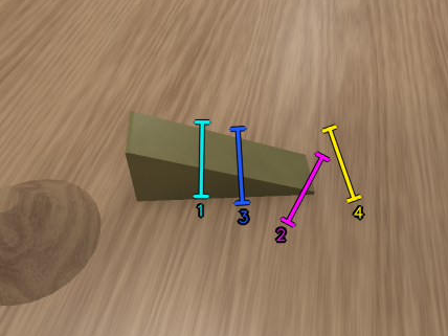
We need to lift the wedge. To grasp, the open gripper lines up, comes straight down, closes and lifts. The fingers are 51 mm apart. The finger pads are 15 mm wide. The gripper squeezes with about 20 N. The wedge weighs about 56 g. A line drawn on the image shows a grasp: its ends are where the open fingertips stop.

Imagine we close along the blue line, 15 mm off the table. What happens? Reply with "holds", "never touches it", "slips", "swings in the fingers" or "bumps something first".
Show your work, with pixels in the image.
Open fingertips: (237, 128) and (242, 202)
Way in: clear.
The fingers overlap it by 9 mm from their tips.
Width at the pads: 26 mm
Once gripped, the pads press on it head-on.
Weight: about 56 g
Center of mass: (200, 164), 21 mm horizontally from the middle of where it's gripped
The pads can hold that.
Answer: holds
